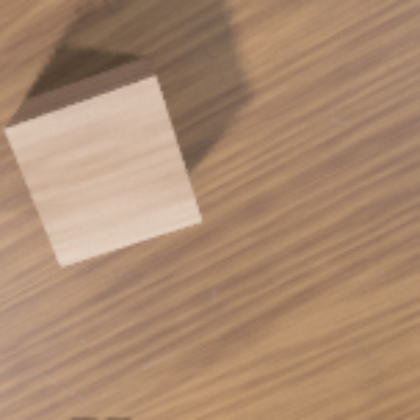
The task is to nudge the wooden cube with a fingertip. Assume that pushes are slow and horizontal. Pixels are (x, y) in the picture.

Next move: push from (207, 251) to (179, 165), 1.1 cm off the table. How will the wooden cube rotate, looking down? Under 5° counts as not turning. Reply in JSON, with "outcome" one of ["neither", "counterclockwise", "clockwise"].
{"outcome": "counterclockwise"}
